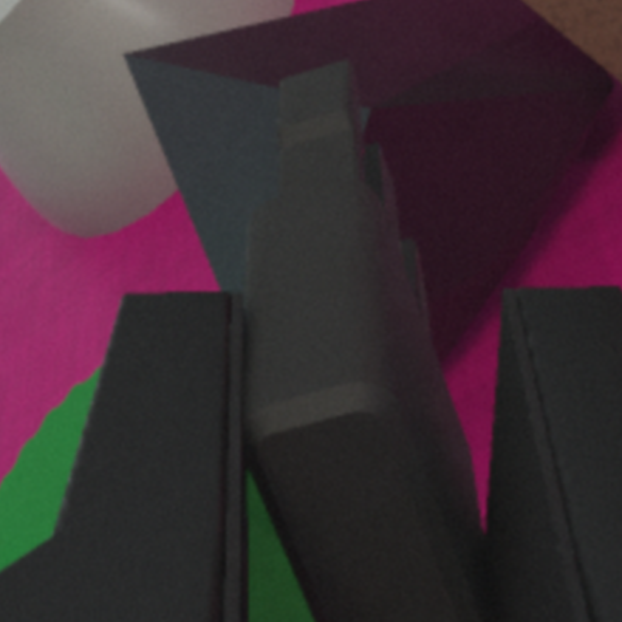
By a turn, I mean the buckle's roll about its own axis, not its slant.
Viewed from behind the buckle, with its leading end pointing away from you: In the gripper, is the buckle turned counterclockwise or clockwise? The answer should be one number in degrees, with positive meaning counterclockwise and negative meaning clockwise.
18.3
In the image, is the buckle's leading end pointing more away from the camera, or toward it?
away
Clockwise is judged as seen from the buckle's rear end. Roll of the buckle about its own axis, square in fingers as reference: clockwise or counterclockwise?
counterclockwise
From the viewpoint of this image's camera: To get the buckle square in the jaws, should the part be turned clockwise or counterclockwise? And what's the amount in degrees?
18.3 degrees clockwise
